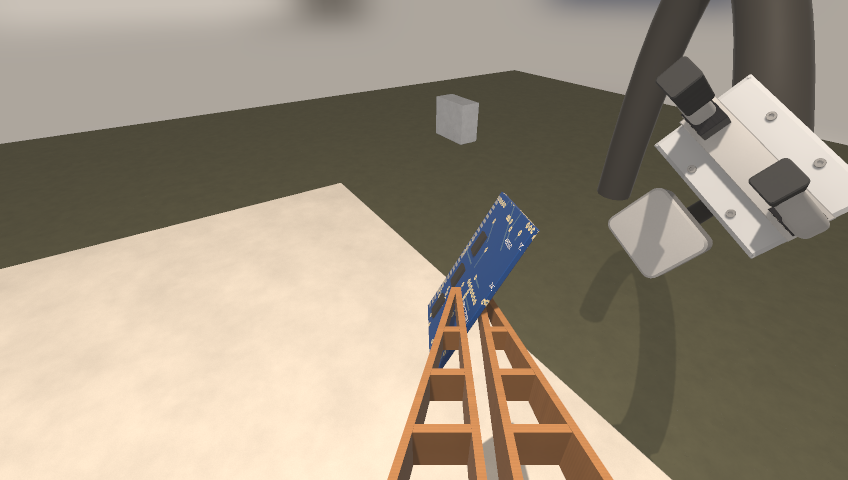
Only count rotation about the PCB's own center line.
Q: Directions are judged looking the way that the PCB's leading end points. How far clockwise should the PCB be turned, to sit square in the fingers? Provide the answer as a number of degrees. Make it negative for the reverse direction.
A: -30

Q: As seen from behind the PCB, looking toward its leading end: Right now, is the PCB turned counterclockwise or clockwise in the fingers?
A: clockwise

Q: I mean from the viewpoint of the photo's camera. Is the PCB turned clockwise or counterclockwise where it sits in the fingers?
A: clockwise
